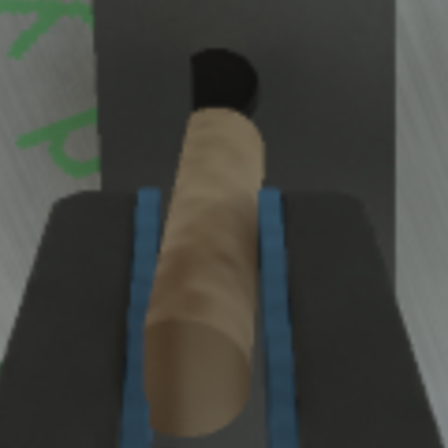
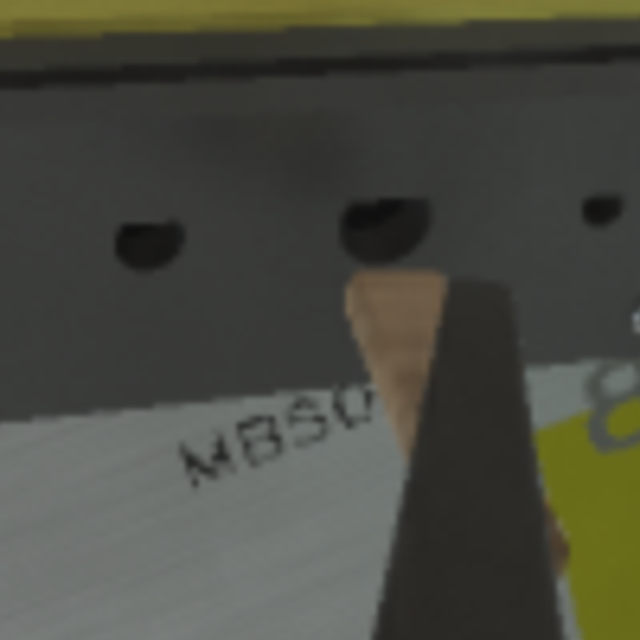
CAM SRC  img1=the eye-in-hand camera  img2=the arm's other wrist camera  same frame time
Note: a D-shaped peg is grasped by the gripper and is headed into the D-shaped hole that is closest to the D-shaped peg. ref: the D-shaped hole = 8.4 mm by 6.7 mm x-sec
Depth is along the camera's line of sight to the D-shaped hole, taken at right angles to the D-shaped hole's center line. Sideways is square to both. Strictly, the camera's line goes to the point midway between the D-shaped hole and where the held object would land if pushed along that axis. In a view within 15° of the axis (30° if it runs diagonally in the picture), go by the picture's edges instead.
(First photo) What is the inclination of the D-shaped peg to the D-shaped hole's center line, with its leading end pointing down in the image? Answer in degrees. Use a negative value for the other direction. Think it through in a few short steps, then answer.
Leading end at [217, 151]
30 mm back along its center line: [189, 334]
If it were straight, that would be at [219, 287]
The difference has a component of 49.0 px down in the image
At about 14.72 px/mm, that's 49.0 / 14.72 = 3.3 mm
Its rear end leans asin(3.3 / 30) = 6° that way, so its leading end points up in the image
=> -6

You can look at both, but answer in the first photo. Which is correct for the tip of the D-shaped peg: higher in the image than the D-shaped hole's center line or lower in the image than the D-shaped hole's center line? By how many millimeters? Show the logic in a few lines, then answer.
Leading end at [217, 151], D-shaped hole at [216, 91]
Gap along the axis ≈ 10.7 mm
Pushed straight in, it lands at [216, 119]
Its miss has a component of 28.4 px down in the image
Scale that way ≈ 10.1 px/mm
Offset = 28.4 / 10.1 = 2.8 mm
=> lower, 2.8 mm

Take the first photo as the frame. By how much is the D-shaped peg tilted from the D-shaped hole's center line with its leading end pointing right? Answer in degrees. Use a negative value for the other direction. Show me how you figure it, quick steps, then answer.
Leading end at [217, 151]
30 mm back along its center line: [189, 334]
If it were straight, that would be at [219, 287]
The difference has a component of 30.3 px left
At about 15.75 px/mm, that's 30.3 / 15.75 = 1.9 mm
Its rear end leans asin(1.9 / 30) = 4° that way, so its leading end points right
=> 4

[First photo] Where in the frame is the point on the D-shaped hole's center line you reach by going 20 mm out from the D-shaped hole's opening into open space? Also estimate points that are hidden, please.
[217, 150]

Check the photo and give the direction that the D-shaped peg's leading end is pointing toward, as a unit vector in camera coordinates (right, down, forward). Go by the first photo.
[0.06, -0.31, 0.95]

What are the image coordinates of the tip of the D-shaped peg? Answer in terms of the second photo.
[394, 295]

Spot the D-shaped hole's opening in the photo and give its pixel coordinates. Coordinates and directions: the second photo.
[386, 223]

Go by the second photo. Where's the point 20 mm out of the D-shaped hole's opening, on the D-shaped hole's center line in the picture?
[466, 360]

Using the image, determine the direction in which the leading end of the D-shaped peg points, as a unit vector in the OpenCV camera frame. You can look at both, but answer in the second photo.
[-0.26, -0.45, 0.86]

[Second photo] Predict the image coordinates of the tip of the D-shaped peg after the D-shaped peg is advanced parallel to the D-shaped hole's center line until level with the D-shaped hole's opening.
[354, 225]
